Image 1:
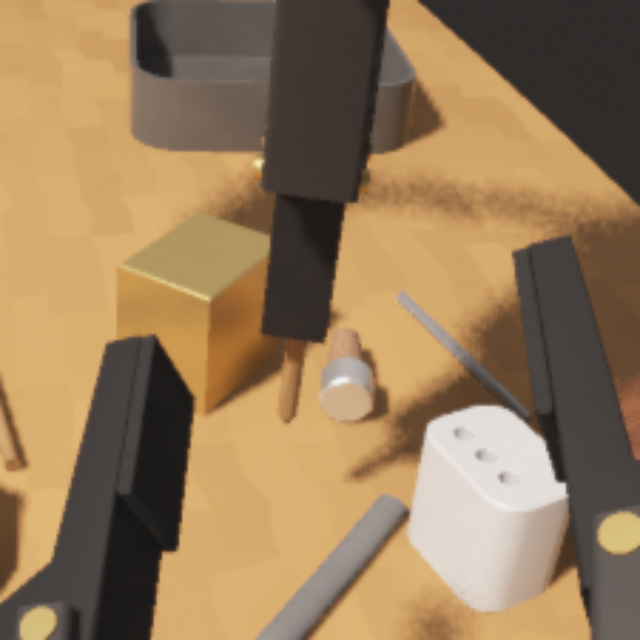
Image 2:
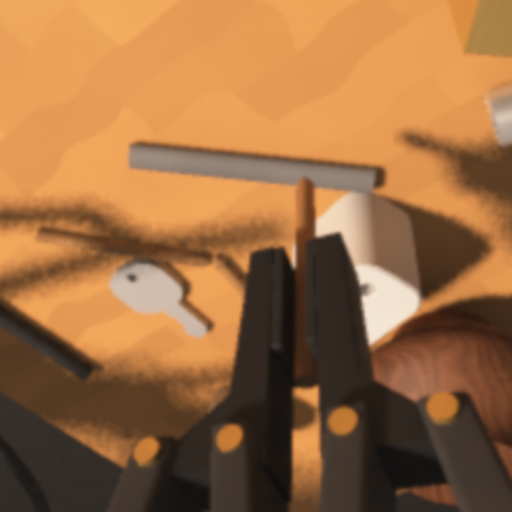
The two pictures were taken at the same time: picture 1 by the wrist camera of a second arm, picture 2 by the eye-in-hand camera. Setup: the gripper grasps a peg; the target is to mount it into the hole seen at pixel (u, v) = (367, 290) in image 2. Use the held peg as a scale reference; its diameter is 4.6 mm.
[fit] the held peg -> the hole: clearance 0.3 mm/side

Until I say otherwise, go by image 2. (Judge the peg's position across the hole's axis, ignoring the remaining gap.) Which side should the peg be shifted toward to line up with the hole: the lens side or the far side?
the far side

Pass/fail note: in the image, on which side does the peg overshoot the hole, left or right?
Left

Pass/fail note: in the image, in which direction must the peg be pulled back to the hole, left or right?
Right

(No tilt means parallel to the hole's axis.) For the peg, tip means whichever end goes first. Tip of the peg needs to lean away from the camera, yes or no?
Yes

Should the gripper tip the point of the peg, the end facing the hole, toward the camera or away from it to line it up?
Away from it

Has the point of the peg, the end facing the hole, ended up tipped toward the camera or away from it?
Toward the camera
